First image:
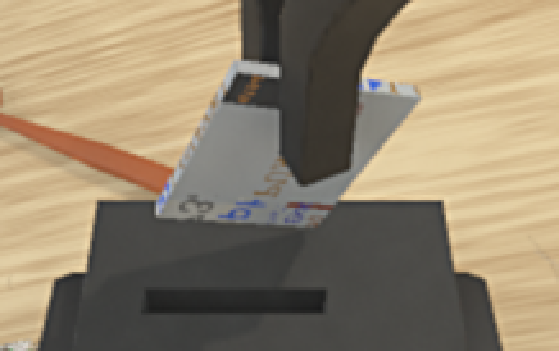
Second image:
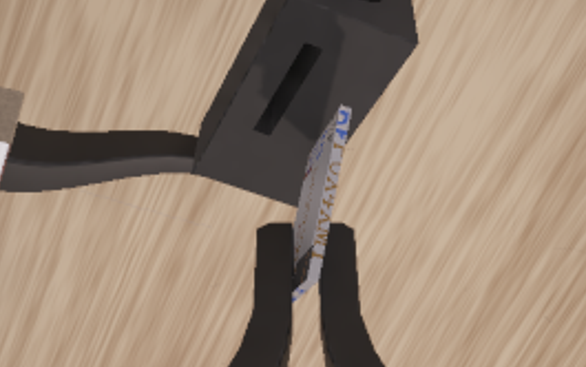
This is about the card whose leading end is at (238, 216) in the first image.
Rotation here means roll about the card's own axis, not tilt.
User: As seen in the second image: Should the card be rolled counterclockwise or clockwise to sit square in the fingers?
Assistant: counterclockwise
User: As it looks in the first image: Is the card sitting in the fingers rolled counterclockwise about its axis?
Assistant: no
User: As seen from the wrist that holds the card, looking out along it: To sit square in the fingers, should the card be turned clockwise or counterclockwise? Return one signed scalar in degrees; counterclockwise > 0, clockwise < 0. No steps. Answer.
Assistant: 14
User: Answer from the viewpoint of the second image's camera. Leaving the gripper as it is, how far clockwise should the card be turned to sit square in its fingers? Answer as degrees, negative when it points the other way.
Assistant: -14
